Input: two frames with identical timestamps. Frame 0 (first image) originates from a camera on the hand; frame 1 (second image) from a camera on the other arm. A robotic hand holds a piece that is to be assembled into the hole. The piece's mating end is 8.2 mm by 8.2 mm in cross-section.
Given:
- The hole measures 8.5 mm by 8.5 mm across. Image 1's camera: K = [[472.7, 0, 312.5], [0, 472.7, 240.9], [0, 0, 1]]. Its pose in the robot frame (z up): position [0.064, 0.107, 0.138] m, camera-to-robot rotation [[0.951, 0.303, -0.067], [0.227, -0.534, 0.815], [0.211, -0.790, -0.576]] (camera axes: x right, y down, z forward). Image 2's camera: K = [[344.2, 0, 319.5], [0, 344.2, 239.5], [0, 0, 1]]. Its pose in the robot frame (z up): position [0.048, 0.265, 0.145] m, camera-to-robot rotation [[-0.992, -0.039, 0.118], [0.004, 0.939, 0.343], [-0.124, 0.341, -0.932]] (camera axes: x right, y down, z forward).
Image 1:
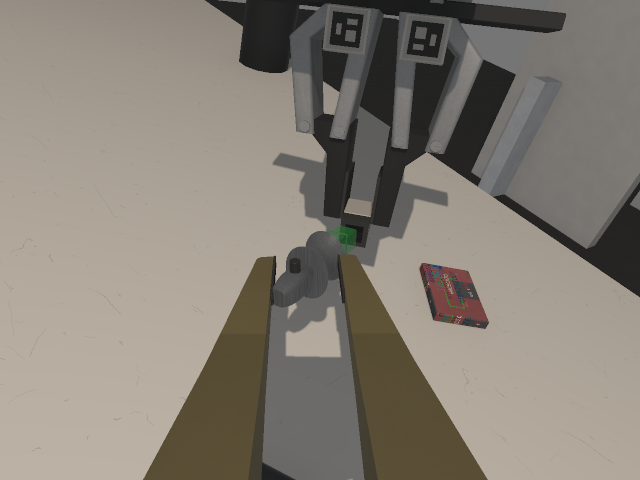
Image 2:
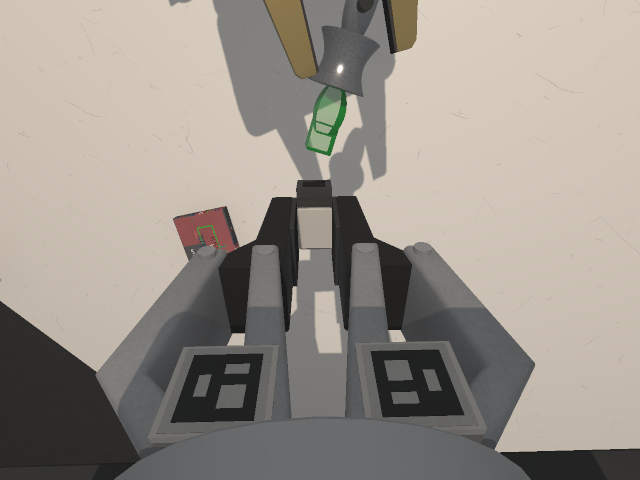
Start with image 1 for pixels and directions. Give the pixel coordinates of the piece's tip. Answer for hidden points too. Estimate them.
(347,235)

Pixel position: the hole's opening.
(353,233)

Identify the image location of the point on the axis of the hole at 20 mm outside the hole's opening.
(346,256)

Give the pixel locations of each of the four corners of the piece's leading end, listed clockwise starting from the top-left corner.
(340,225), (356,229), (355,245), (339,241)

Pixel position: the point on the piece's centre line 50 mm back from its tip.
(283,293)

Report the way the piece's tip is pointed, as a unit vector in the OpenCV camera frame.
[0.50, -0.41, 0.76]

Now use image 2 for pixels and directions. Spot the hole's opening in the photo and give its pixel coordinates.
(314,184)

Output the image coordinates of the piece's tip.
(317,150)

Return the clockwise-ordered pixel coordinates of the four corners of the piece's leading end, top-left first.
(305,145), (326,151), (329,156), (306,149)

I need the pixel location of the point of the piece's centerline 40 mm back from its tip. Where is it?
(356,17)

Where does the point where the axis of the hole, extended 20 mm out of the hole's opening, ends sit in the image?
(313,127)

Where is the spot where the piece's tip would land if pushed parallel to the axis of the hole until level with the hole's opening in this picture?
(317,188)

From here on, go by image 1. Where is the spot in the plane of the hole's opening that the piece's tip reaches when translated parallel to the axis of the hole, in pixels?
(352,222)

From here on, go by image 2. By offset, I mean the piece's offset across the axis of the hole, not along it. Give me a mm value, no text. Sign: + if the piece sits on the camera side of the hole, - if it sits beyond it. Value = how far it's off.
5.7

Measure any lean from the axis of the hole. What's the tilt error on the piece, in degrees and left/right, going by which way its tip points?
18° left

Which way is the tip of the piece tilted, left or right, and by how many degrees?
Left, 18 degrees

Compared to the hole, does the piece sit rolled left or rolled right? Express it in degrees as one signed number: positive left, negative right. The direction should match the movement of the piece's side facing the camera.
-5
